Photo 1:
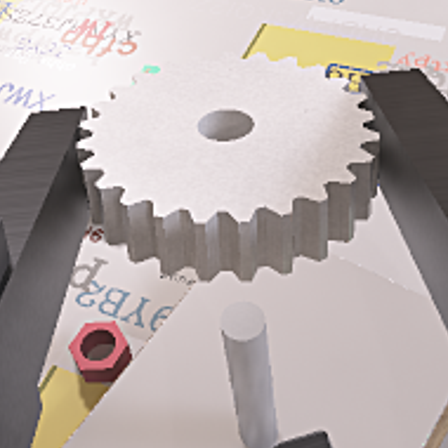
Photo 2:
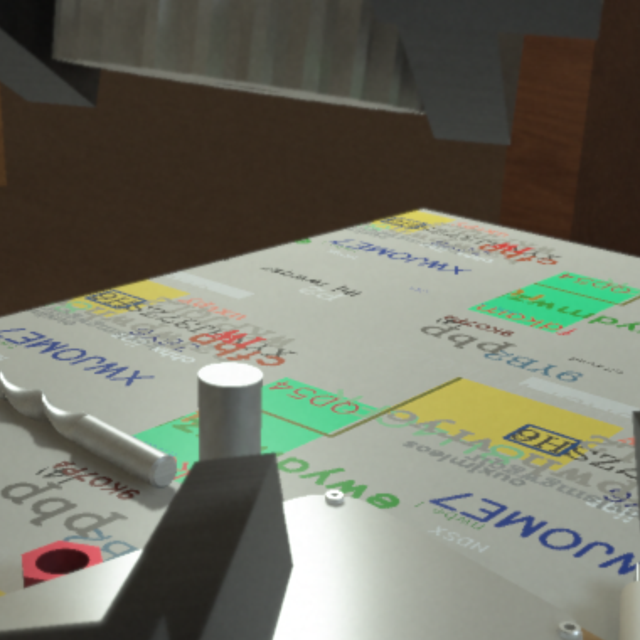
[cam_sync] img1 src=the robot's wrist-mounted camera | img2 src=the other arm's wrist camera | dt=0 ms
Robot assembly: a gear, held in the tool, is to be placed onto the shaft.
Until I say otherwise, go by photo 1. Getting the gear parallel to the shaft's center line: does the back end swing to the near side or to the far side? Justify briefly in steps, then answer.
If it were straight, the gear would be seen about 42° from end-on
It's seen about 52° from end-on
Its back end leans 52 - 42 = 10° to the far side, so its bottom points to the near side
Answer: Near side

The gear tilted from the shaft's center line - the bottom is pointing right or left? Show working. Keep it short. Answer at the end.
Bottom at (229, 180)
10 mm back along its center line: (226, 136)
If it were straight, that would be at (224, 142)
The difference has a component of 3.2 px right
At about 5.59 px/mm, that's 3.2 / 5.59 = 0.6 mm
Its back end leans asin(0.6 / 10) = 3° that way, so its bottom points left
Answer: Left

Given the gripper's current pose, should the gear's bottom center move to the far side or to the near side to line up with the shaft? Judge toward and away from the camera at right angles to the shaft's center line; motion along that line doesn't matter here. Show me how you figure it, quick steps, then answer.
Photo 1: bottom at (229, 180), shaft at (242, 320)
Photo 2: bottom at (246, 87), shaft at (230, 374)
Let g be the gap along the axis, d the offset away from photo 1's camera, and s the offset to the right in photo 1
s ≈ 1.3 mm
In photo 1 it looks 25.5 mm out along the axis: 0.54 g + 0.84 d - 0.01 s = 25.5
In photo 2 it looks 40.8 mm out along the axis: 0.93 g + 0.34 d - 0.09 s = 40.8
Solving: g = 43.0 mm, d = 2.7 mm
Answer: Near side
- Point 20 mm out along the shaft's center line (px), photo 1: (234, 265)
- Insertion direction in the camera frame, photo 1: [0.14, 0.72, 0.68]
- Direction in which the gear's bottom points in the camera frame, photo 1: [0.09, 0.83, 0.54]
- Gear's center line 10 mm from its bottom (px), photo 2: (254, 13)
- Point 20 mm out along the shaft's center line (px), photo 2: (231, 248)
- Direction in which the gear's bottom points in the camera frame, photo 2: [-0.14, 0.95, 0.27]
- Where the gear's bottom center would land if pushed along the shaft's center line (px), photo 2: (242, 369)
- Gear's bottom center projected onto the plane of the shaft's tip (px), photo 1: (246, 309)
